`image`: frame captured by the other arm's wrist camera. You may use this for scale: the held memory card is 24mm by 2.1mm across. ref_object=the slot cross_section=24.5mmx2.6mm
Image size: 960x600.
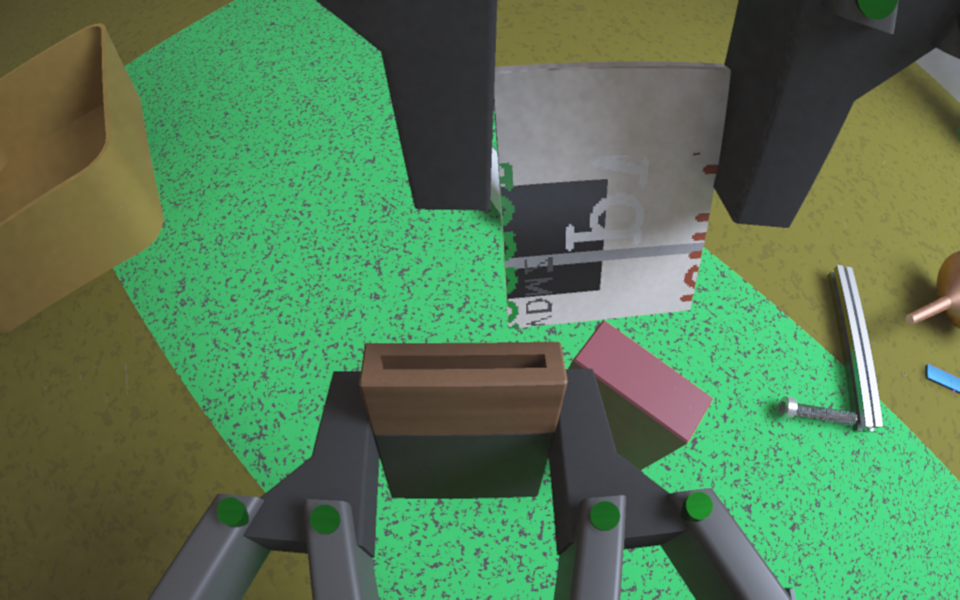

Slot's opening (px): [462, 362]
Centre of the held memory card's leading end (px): [600, 314]
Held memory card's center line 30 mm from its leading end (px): [615, 83]
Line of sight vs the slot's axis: 38.6°
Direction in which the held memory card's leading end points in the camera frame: [0.07, 0.77, 0.64]
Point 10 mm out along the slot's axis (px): [462, 314]

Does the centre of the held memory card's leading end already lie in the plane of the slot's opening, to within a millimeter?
No
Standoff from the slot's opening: 12.9 mm
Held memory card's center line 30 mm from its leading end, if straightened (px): [650, 93]
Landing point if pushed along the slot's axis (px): [584, 375]

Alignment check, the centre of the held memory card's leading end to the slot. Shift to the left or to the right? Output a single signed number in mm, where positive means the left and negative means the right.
+17.9

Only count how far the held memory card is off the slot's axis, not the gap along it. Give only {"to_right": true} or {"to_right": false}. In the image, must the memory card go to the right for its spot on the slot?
{"to_right": false}

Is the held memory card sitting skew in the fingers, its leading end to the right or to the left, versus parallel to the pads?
Right

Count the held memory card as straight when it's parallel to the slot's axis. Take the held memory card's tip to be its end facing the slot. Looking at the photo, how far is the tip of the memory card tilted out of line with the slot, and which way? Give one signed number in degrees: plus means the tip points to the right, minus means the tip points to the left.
6.0°

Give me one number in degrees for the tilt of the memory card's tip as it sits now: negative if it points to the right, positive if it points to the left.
-6.0°

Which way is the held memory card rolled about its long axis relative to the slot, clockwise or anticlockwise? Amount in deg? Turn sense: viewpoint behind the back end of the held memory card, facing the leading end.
Anticlockwise, 1.8°

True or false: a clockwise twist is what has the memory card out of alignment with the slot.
False

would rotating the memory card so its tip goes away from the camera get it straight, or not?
yes

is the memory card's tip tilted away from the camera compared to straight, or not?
no

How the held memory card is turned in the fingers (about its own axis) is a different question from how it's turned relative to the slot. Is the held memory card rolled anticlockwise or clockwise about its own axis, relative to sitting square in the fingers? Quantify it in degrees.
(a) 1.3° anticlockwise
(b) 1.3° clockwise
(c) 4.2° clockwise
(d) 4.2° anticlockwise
d
